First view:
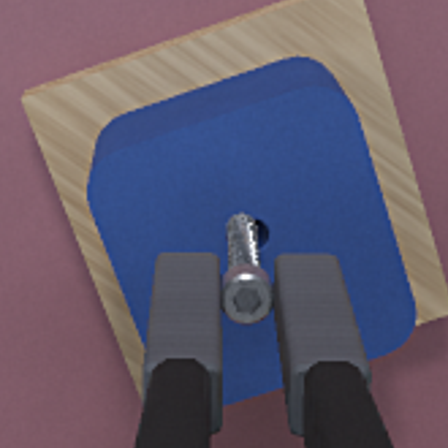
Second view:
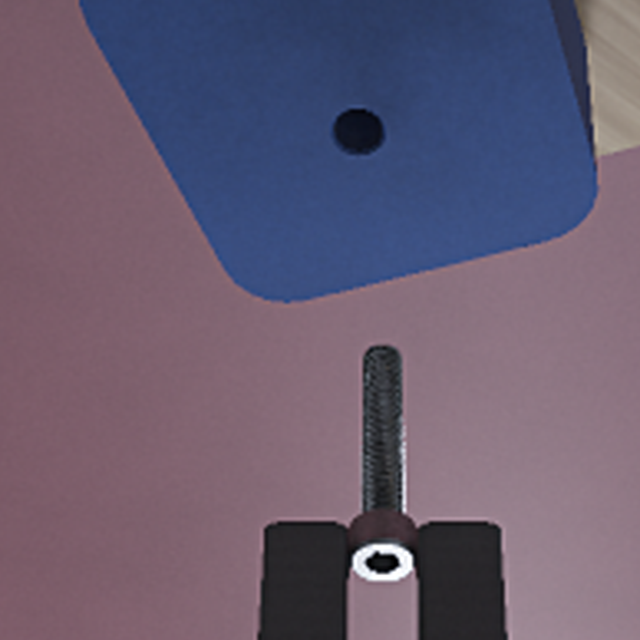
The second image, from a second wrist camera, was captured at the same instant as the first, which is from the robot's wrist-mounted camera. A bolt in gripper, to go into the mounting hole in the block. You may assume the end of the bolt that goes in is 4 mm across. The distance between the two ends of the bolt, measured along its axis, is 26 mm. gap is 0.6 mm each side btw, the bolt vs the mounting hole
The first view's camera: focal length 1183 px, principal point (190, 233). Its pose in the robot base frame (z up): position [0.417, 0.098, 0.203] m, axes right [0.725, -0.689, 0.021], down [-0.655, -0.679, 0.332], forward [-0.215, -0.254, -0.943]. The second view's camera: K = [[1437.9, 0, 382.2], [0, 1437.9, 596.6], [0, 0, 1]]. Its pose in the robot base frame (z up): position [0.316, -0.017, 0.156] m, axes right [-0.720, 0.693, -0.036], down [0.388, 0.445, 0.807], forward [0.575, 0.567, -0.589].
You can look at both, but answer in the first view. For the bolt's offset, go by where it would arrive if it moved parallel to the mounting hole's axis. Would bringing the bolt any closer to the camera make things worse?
Yes

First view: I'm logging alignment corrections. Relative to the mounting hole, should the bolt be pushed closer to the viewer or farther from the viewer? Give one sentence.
It should be pushed farther from the viewer.

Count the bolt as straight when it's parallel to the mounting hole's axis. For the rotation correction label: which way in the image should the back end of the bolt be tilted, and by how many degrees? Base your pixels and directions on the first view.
Right, 2.0°

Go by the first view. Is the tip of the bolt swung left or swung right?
It's swung right.
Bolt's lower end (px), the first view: (241, 226)
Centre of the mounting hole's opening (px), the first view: (252, 236)
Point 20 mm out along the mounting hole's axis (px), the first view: (262, 284)
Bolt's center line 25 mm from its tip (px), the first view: (246, 298)
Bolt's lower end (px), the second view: (382, 357)
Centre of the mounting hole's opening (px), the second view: (358, 132)
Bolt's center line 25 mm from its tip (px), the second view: (382, 556)
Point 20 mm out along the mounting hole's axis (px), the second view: (348, 261)
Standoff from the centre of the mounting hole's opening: 23 mm
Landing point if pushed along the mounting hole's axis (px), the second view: (390, 207)
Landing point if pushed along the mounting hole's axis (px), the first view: (232, 177)
